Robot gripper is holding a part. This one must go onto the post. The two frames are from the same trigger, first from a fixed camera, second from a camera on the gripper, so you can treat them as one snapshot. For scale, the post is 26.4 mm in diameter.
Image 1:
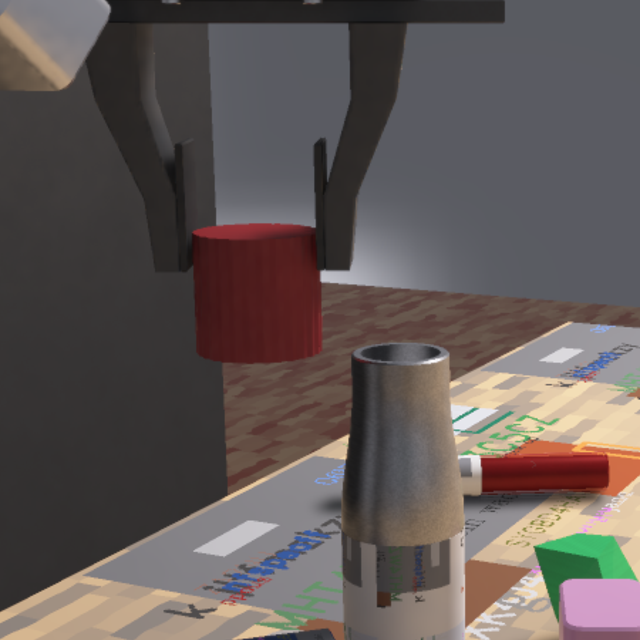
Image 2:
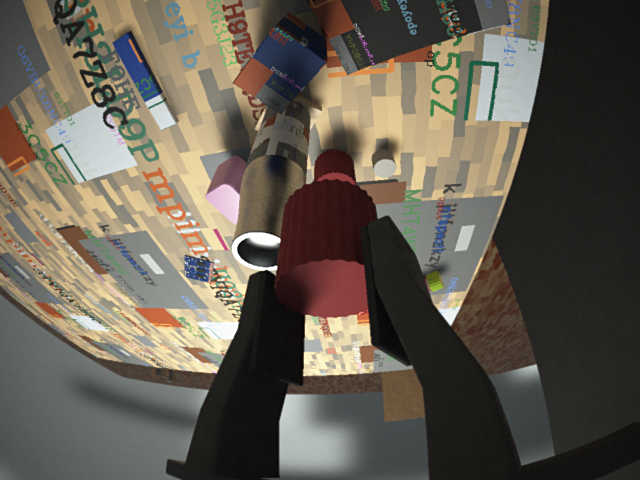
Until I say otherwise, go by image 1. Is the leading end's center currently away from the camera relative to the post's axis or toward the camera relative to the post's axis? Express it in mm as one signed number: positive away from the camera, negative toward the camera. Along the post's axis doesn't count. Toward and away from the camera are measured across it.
-1.3
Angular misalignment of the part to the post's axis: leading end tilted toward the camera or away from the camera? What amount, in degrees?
0 degrees
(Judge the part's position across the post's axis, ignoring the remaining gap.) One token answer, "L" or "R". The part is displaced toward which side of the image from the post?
L
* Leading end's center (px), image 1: (260, 350)
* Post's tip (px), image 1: (400, 352)
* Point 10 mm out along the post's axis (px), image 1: (399, 316)
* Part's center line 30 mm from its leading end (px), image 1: (256, 237)
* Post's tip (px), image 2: (261, 252)
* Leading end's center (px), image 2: (330, 215)
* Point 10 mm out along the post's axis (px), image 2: (258, 272)
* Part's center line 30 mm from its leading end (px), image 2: (331, 288)
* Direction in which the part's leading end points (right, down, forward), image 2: [0.01, -0.76, 0.65]
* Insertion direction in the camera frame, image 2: [0.01, -0.76, 0.66]
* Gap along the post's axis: 1.8 mm
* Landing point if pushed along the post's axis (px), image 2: (330, 211)
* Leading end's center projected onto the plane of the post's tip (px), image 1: (260, 357)
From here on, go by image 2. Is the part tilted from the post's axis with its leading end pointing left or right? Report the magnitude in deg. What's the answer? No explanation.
0 degrees
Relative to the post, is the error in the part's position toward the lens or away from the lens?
Toward the lens
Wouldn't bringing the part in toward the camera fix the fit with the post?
No
